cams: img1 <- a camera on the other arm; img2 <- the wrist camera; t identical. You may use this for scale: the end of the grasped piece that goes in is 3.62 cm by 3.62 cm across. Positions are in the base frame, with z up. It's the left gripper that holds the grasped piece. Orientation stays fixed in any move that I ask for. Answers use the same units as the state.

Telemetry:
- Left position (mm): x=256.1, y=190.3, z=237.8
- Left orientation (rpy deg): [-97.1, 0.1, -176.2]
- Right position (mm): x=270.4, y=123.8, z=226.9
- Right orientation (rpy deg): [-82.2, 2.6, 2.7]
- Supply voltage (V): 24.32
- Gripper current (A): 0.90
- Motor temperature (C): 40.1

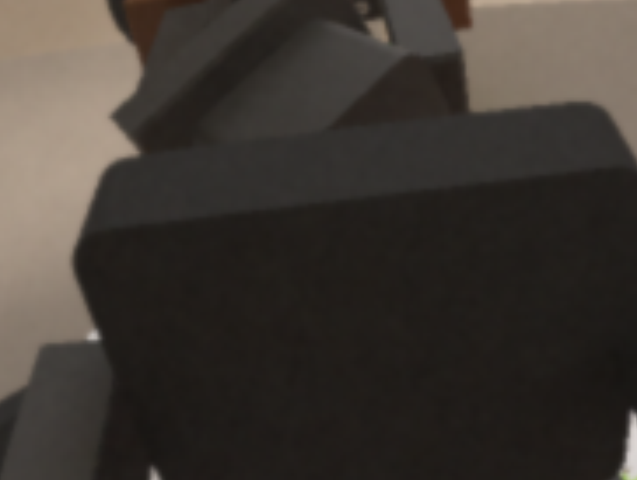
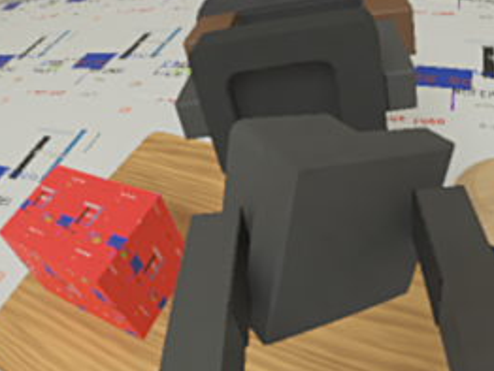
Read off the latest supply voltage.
24.32 V

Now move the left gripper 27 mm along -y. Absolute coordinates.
x=256.1, y=163.3, z=237.8
